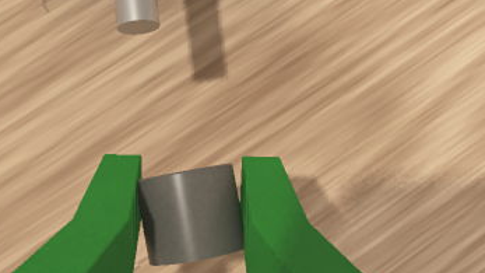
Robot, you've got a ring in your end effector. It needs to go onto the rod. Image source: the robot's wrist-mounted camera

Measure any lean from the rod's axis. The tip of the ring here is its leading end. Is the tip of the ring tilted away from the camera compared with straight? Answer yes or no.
no
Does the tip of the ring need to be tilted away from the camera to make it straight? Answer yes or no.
yes
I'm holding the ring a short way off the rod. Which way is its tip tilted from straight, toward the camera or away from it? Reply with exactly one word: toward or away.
toward
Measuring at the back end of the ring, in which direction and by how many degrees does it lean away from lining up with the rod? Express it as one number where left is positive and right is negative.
-4°
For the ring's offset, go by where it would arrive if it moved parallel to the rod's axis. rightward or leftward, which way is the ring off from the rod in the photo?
rightward
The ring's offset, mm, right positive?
5 mm
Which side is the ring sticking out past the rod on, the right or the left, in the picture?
right
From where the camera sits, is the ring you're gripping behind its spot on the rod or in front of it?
Behind
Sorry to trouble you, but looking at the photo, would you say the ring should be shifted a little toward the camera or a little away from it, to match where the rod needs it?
toward
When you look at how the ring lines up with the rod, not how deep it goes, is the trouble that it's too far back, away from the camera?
Yes
